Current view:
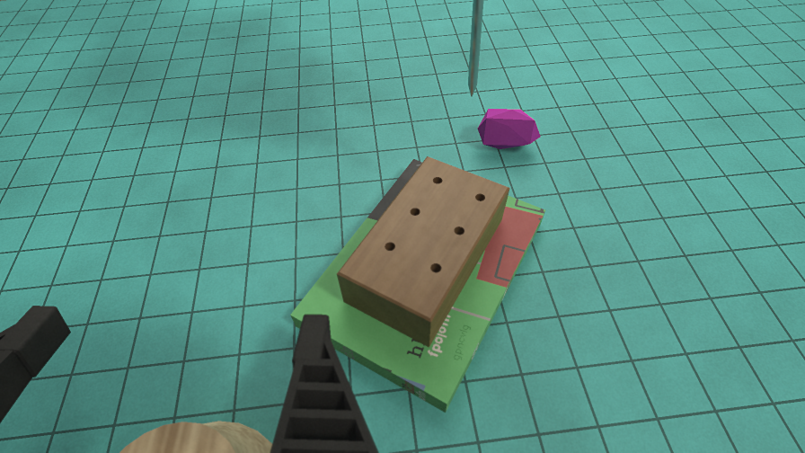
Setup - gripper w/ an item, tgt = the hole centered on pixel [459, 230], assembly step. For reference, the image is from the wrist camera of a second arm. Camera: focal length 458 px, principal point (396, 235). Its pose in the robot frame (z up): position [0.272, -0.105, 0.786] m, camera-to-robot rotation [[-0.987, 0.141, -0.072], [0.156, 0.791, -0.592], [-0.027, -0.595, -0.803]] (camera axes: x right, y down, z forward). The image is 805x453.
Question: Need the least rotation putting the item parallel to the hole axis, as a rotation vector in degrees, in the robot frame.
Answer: [-6, -1, 0]
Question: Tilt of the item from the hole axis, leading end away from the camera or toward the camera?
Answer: toward
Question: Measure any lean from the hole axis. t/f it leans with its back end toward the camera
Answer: false
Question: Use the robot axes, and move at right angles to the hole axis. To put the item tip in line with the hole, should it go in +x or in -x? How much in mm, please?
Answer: +x, 9 mm
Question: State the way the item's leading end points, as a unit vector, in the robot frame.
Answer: [-0.02, 0.10, -0.99]
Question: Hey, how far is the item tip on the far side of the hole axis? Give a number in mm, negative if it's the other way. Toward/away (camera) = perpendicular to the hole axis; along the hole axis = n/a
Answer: 31
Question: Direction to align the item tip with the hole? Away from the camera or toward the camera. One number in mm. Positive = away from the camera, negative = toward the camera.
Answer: -31
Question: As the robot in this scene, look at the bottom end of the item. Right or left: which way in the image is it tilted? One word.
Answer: right
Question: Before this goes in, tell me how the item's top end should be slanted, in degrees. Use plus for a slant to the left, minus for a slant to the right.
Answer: -2.8°
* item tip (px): (471, 96)
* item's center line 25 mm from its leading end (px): (477, 14)
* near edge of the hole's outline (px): (458, 234)
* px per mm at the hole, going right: 3.1
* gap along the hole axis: 29 mm
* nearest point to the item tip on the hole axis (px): (468, 166)
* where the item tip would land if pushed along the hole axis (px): (463, 163)
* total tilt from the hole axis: 5.9 degrees
